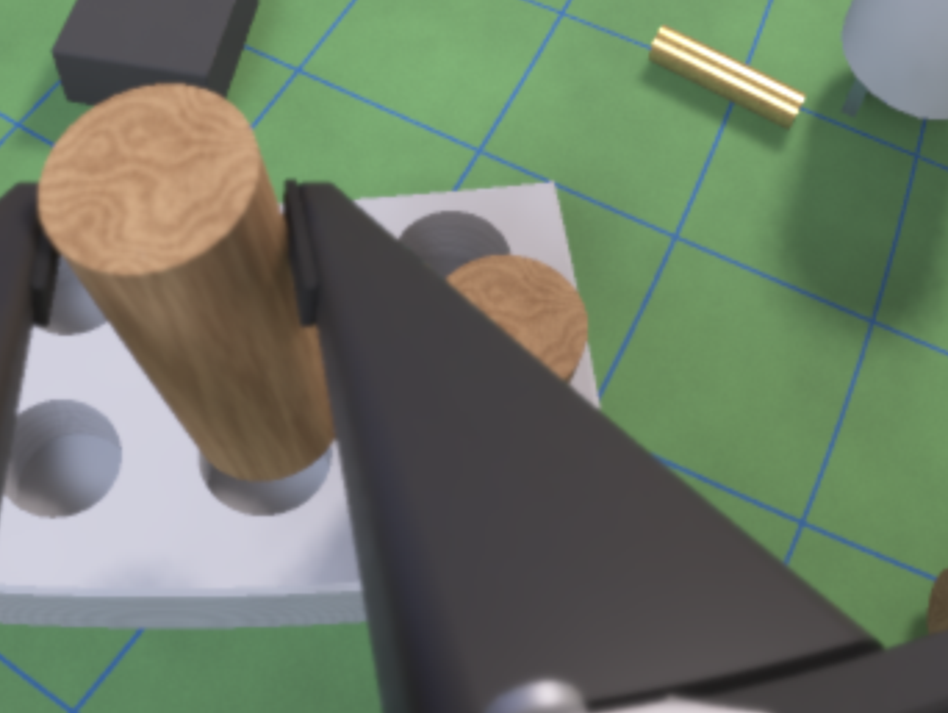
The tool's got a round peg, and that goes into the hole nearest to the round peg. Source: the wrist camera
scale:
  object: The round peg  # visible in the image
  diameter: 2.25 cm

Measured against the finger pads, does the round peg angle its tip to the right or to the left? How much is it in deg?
Right, 15°
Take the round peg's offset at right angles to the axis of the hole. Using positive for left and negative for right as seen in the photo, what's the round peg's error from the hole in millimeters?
-1.3 mm
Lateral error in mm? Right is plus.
1.3 mm
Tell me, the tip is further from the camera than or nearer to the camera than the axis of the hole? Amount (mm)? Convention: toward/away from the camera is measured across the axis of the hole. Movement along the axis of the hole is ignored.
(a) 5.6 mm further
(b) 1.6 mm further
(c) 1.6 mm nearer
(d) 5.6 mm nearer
d
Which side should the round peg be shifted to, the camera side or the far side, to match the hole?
The far side, 5.6 mm.
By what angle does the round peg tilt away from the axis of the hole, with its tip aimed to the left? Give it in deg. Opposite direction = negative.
-8
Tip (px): (266, 408)
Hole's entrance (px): (264, 454)
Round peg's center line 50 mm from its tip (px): (174, 231)
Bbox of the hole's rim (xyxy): [198, 394, 331, 516]
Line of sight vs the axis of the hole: 21°
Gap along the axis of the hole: 33.2 mm
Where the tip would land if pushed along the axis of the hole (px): (277, 482)
